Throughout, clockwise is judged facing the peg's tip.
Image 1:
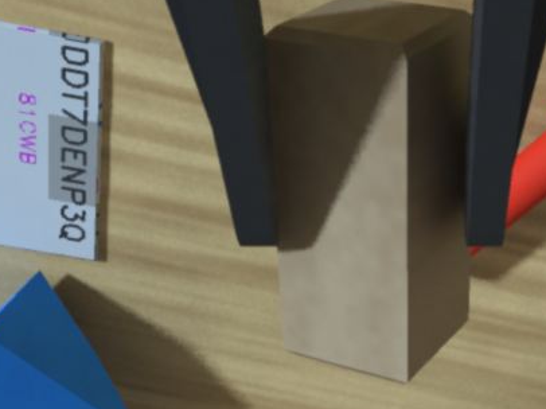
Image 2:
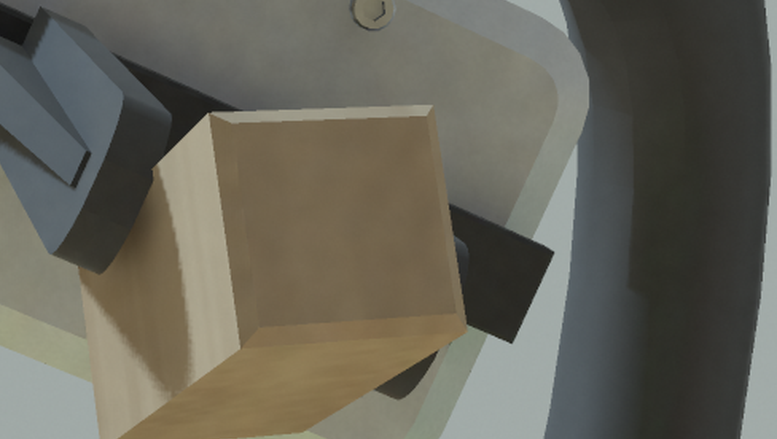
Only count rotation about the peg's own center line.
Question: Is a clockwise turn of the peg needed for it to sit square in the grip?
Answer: Yes

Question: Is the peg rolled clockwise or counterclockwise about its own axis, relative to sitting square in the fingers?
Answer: Counterclockwise

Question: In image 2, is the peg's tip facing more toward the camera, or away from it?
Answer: Toward
